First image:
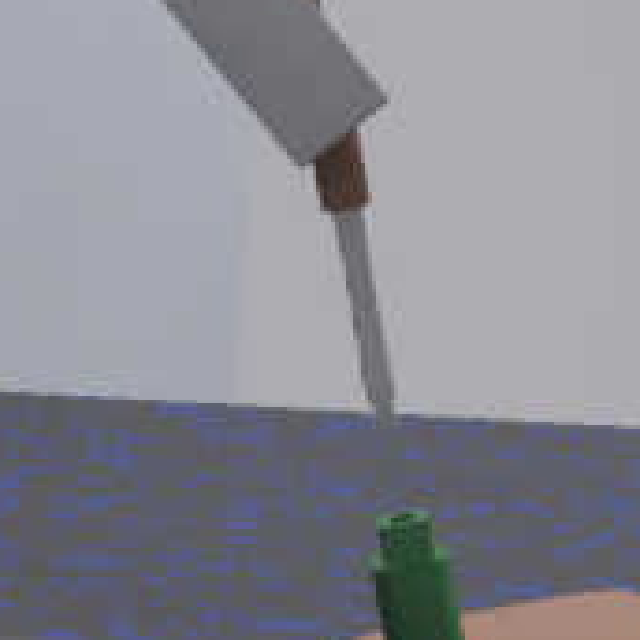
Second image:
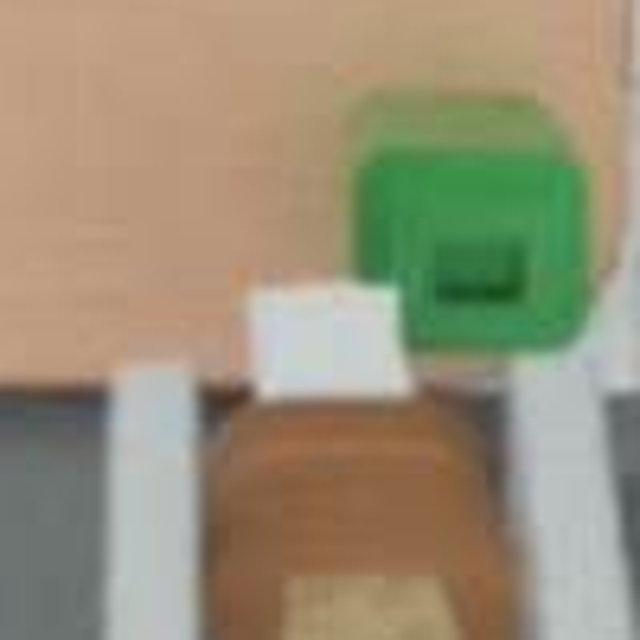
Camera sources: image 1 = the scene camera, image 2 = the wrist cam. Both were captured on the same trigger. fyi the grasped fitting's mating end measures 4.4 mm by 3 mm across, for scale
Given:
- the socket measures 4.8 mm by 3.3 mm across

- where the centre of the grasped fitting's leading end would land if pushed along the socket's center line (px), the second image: [314, 265]
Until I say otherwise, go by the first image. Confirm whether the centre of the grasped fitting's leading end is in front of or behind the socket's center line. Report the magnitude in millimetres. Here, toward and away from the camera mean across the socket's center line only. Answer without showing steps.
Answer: behind, 8.5 mm
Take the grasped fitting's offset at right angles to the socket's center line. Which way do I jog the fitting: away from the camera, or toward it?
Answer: toward
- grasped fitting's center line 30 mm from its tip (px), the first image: [349, 226]
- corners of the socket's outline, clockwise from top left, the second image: [433, 240], [525, 241], [524, 303], [432, 303]
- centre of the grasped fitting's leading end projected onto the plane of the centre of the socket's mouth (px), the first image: [400, 507]
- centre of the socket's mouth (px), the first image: [401, 518]
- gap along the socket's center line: 11.9 mm
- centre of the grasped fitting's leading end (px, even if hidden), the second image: [320, 311]
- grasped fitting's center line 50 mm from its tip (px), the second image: [360, 599]
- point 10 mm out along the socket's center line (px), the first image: [389, 450]
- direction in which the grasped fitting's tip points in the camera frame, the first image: [0.17, 0.97, 0.14]
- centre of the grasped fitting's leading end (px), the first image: [386, 428]
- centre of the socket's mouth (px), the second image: [479, 272]
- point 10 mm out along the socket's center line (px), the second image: [493, 311]
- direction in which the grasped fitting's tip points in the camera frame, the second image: [0.02, -0.14, 0.99]
